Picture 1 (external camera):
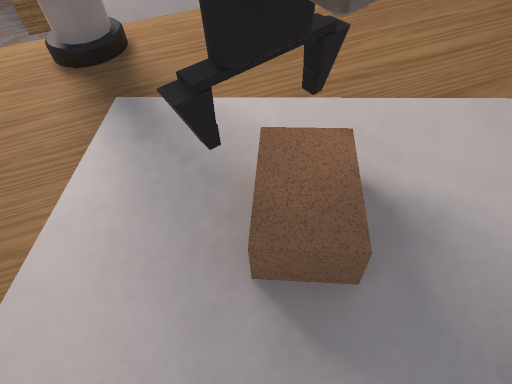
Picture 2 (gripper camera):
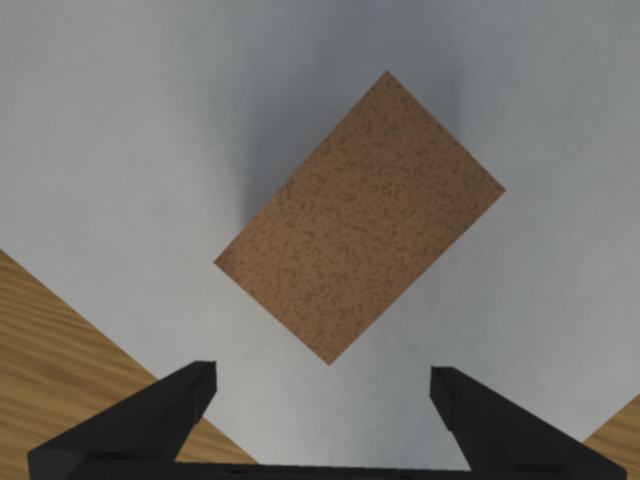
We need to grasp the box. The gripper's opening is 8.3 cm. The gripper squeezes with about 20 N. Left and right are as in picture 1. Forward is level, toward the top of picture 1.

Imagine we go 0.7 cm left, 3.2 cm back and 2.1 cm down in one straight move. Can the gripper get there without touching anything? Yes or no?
No
